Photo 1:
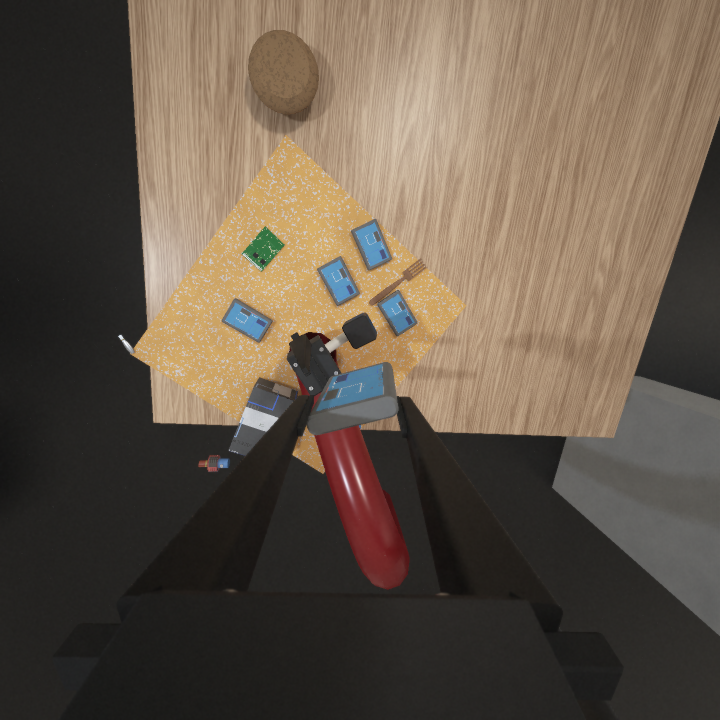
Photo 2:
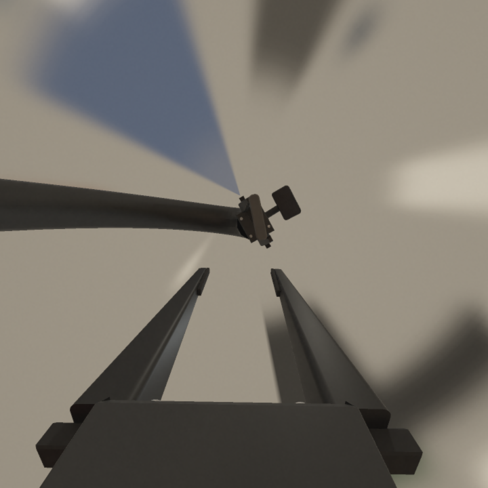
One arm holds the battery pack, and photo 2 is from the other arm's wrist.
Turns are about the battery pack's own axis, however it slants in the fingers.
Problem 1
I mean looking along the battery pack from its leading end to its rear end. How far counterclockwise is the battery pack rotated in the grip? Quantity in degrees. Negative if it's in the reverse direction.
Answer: -17
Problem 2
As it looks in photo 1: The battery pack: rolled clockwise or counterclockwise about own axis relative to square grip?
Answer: counterclockwise
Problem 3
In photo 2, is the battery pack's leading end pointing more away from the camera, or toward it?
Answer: toward
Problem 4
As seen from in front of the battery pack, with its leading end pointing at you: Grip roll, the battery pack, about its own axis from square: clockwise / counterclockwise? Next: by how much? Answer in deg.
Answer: clockwise, 17°
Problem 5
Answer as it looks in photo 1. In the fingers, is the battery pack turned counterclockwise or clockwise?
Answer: counterclockwise
